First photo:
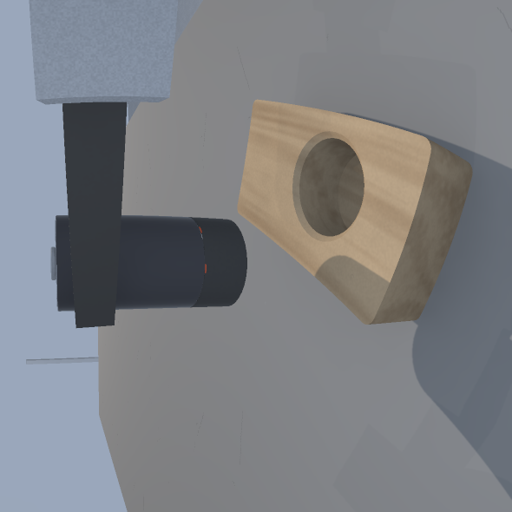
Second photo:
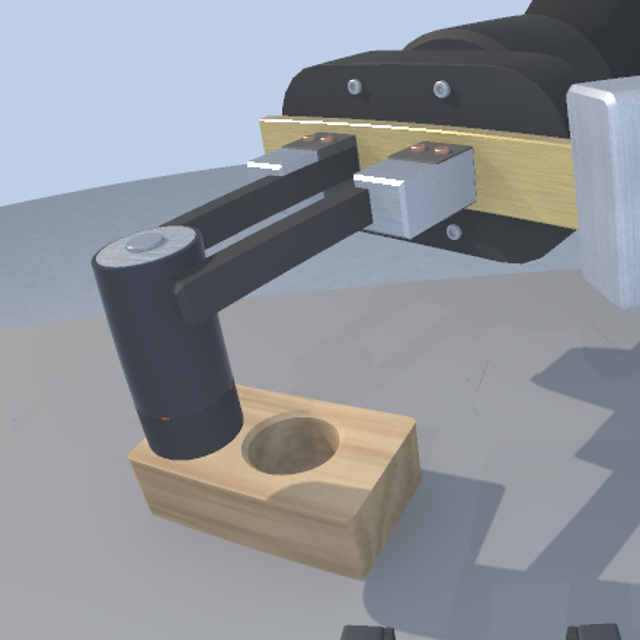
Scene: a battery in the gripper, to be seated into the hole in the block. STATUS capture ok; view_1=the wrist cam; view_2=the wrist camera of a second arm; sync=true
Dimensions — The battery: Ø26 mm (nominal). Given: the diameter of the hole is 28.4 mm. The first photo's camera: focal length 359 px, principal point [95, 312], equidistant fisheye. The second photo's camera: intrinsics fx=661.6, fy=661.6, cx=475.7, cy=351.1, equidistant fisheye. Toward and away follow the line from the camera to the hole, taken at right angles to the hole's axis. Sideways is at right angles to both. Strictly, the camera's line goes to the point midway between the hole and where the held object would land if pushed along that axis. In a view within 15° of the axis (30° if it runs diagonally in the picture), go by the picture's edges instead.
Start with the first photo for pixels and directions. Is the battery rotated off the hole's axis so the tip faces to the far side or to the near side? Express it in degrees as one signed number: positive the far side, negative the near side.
0
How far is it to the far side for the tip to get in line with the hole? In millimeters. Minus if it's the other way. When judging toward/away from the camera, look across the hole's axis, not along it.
-16.6
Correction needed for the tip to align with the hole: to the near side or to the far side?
Near side
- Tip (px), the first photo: [226, 262]
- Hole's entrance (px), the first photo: [324, 185]
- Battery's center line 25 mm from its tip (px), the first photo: [146, 262]
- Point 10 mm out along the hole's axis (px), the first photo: [298, 181]
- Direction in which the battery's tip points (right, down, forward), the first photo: [0.99, -0.03, 0.11]
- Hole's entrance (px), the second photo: [292, 440]
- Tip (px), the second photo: [195, 429]
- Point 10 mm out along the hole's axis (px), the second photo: [286, 413]
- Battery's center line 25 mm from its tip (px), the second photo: [170, 343]
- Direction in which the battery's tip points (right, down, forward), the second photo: [0.03, 0.86, 0.51]
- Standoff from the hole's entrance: 23.0 mm
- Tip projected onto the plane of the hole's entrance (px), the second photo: [218, 496]
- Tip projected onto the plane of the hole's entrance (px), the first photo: [287, 264]
